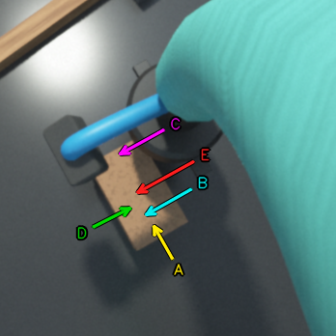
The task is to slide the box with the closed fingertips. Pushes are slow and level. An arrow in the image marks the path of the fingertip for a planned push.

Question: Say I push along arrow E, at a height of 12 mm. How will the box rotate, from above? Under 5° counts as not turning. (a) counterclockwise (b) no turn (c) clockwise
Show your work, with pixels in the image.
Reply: The push goes from (193, 161) to (138, 192).
In the image, it goes mostly left.
The center of mass is at (136, 194).
The push's line passes through the center of mass.
Pushing left, through the center of mass, slides it with almost no turn.
Answer: b
